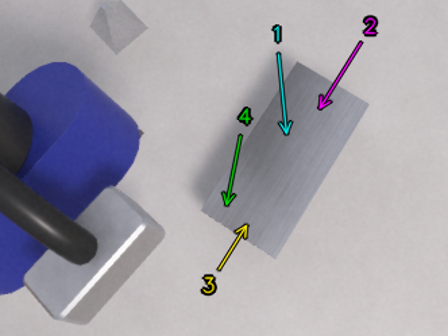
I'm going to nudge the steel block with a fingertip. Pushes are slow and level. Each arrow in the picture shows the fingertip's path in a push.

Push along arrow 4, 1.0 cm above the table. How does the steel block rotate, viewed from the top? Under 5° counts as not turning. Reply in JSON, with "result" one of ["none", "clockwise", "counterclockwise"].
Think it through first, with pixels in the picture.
The push goes from [240, 135] to [226, 204].
In the picture, it goes mostly down.
The center of mass is at [285, 162].
The push's line passes left of the center of mass.
Pushing down, left of the center of mass, turns it counterclockwise.
Answer: {"result": "counterclockwise"}
